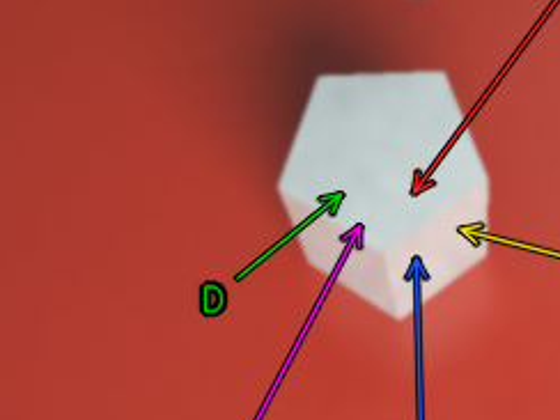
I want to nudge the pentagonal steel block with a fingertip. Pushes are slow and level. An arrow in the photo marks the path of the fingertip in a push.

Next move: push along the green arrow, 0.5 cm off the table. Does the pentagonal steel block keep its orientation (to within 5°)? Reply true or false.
false
